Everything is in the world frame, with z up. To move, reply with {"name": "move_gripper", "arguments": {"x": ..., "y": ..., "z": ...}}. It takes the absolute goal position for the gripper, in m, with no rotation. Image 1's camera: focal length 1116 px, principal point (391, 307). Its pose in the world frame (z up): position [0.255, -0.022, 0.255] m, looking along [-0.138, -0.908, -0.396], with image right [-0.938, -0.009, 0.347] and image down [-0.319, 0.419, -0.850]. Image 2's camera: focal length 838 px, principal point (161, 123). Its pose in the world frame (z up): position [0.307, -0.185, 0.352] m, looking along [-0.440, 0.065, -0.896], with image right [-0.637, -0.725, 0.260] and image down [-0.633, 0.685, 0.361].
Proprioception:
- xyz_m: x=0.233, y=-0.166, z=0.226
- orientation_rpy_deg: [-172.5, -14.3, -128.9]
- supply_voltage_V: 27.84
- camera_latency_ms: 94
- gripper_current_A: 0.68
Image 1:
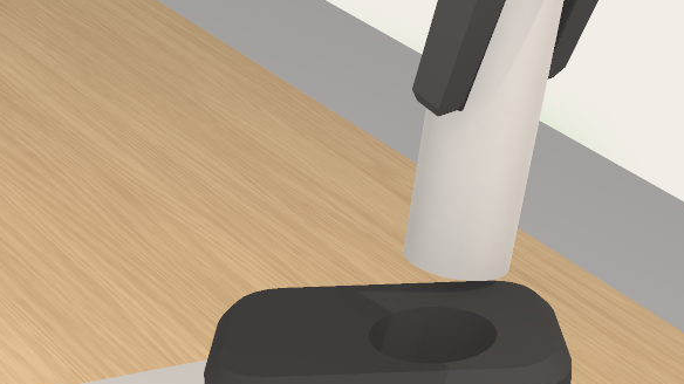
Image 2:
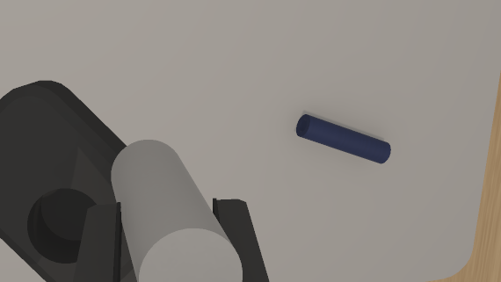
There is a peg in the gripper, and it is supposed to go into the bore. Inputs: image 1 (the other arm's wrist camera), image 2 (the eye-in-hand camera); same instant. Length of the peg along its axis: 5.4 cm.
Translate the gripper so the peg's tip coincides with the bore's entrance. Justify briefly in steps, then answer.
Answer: Now at x=0.233, y=-0.166, z=0.226
Move by x=0.003, y=0.020, z=-0.003
x: 0.233 + 0.003 = 0.236
y: -0.166 + 0.020 = -0.146
z: 0.226 - 0.003 = 0.223
Answer: {"name": "move_gripper", "arguments": {"x": 0.236, "y": -0.146, "z": 0.223}}
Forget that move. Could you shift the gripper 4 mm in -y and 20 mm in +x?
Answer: {"name": "move_gripper", "arguments": {"x": 0.253, "y": -0.170, "z": 0.226}}
